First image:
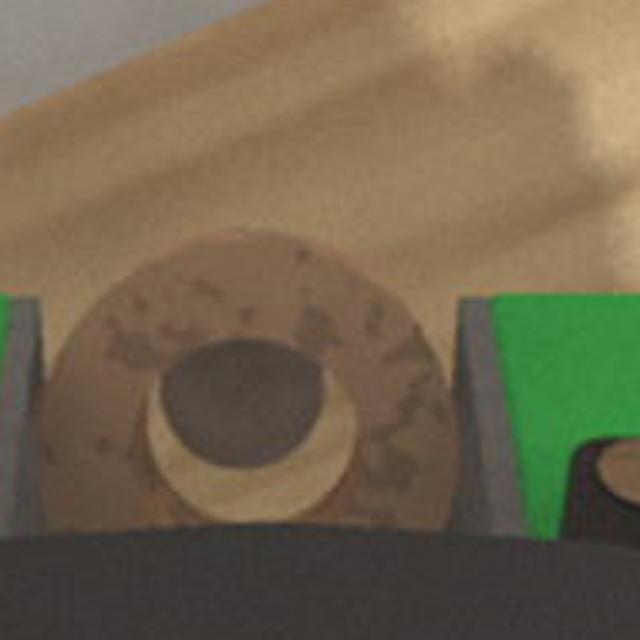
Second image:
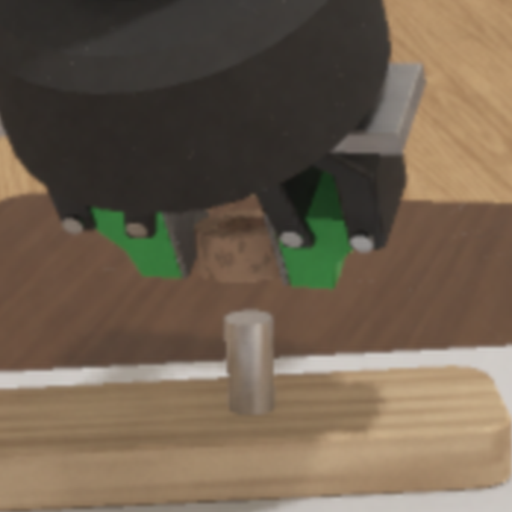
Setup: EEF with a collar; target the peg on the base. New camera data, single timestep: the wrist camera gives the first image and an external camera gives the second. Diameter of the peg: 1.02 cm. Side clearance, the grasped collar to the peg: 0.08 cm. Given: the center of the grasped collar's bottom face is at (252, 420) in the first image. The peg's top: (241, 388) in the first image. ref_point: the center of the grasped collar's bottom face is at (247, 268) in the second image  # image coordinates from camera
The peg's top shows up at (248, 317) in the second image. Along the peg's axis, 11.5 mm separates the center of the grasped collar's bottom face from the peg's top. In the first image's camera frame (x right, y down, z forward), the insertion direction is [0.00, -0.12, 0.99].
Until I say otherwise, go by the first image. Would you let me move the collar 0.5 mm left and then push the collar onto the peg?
No. Tilt the collar's tail end 2 deg right, pivoting on its leading end. Then make that move, and push it straight on.
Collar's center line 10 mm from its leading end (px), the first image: (246, 451)
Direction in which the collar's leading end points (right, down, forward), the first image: [0.04, -0.13, 0.99]
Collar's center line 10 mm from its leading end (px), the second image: (244, 224)
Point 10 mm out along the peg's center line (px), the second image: (246, 274)
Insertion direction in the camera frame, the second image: [0.08, 0.96, 0.26]
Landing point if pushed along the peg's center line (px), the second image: (250, 318)
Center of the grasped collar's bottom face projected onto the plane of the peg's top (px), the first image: (250, 393)
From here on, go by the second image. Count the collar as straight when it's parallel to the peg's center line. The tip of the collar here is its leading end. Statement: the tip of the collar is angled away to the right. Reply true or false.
true
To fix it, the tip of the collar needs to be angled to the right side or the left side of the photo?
It needs to be angled to the left side.
